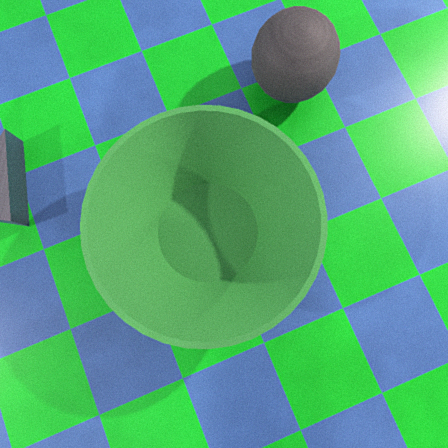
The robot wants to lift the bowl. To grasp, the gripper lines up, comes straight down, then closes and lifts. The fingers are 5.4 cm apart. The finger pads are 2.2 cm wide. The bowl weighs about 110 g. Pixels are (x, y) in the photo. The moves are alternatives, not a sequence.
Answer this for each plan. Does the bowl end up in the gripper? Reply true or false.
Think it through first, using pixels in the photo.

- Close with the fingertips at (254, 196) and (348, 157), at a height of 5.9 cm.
Way in: clear.
Between the pads: nothing. They close 1.0 cm short of it.
Answer: false

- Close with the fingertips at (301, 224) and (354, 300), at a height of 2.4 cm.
Way in: a finger hits the bowl at (325, 207).
Answer: false
